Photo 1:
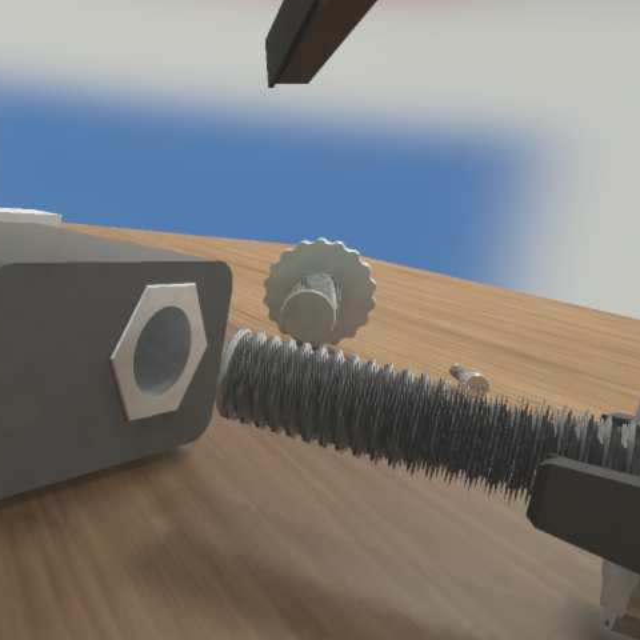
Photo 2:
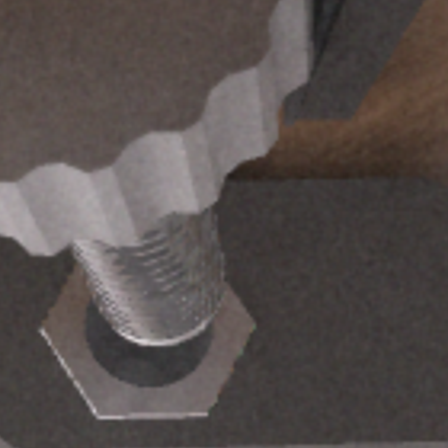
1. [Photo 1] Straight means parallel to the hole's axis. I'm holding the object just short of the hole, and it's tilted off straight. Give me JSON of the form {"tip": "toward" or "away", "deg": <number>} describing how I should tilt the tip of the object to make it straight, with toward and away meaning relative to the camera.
{"tip": "away", "deg": 13}

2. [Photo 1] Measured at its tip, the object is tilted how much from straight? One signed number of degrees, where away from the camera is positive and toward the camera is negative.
-13°

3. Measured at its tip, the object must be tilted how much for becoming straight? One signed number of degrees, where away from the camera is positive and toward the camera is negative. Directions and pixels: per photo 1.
+13°

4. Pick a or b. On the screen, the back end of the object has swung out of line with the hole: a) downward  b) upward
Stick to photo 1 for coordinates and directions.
b

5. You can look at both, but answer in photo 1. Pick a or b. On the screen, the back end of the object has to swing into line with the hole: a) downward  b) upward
a
